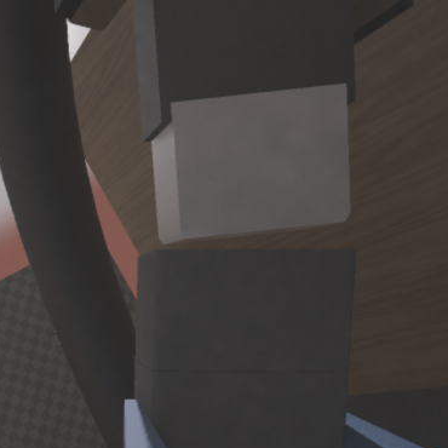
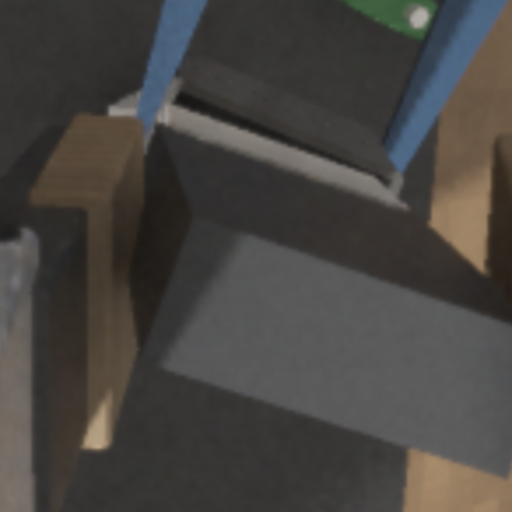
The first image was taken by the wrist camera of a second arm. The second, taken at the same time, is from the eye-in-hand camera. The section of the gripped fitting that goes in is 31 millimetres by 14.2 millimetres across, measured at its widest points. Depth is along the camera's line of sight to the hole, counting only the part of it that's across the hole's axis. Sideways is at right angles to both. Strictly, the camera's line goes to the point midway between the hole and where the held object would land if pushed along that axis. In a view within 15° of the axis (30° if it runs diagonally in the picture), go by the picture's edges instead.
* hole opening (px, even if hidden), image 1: (237, 253)
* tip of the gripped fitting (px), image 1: (248, 233)
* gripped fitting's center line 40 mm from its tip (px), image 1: (236, 16)
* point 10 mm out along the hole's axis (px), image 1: (239, 201)
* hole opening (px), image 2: (263, 187)
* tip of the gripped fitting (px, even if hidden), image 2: (250, 186)
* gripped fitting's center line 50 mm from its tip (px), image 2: (305, 273)
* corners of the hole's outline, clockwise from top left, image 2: (178, 89), (392, 180), (347, 283), (133, 194)
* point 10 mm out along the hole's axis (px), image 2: (264, 200)
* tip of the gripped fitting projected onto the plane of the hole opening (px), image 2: (250, 182)
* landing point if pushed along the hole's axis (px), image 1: (247, 253)
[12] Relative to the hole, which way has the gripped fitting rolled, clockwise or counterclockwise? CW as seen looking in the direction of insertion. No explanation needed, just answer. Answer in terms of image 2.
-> counterclockwise
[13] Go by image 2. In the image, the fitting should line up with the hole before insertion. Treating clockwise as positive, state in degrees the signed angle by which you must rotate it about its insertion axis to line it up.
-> +3°
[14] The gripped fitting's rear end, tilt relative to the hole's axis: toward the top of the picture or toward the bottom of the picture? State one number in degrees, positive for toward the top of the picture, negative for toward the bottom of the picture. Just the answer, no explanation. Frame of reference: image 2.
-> -1
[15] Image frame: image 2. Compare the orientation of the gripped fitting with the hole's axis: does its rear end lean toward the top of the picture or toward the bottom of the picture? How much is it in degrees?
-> down, 1°
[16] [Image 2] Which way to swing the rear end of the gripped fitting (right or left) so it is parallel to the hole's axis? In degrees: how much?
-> left, 6°
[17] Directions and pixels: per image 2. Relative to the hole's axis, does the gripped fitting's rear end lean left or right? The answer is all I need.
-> right
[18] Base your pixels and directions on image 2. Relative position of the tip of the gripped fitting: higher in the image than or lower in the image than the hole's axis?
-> higher
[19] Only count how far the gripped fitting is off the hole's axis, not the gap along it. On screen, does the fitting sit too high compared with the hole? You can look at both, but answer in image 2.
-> Yes
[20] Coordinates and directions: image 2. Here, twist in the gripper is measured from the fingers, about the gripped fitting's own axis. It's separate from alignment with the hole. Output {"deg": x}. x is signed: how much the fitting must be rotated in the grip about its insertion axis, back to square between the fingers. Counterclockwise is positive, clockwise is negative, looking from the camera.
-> {"deg": 19}
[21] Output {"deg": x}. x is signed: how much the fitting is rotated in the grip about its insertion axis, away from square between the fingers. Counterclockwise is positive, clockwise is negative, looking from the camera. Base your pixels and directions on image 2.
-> {"deg": -19}
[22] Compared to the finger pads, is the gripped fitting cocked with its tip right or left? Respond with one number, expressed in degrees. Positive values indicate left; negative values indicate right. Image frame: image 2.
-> 10
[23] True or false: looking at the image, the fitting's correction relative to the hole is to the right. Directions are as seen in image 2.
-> True
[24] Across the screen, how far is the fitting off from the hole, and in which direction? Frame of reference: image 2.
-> 1.8 mm to the left
